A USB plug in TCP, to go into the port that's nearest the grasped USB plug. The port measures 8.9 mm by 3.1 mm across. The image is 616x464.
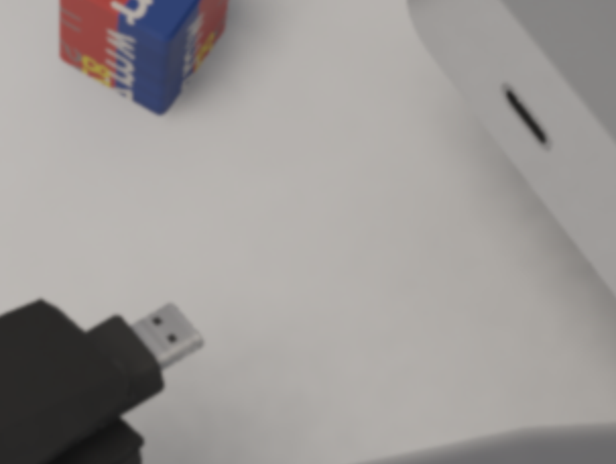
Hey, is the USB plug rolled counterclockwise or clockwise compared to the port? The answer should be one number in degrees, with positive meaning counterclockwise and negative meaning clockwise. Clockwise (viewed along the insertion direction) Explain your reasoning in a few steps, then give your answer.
Across its tip, its midline runs from [171, 304] to [204, 342]
Matched to the port, that would run from [170, 297] to [205, 349]
So it's rolled about 22° counterclockwise
Answer: 22
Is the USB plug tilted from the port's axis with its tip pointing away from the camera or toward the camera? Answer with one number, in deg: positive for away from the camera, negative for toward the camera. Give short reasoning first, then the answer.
If it were straight, the USB plug would be seen about 76° from end-on
It's seen about 76° from end-on
Its tail end leans 76 - 76 = 0°
Answer: 0
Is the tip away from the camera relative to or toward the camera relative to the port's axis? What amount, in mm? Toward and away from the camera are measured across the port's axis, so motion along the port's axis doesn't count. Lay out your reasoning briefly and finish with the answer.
Tip at [188, 323], port at [526, 116]
Gap along the axis ≈ 55.3 mm
Pushed straight in, it lands at [534, 127]
Its miss has a component of 2.0 px toward the camera
Scale that way ≈ 2.99 px/mm
Offset = 2.0 / 2.99 = 0.7 mm
Answer: 0.7 mm toward
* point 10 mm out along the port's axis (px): [466, 150]
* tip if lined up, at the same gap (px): [180, 311]
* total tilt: 1 degree
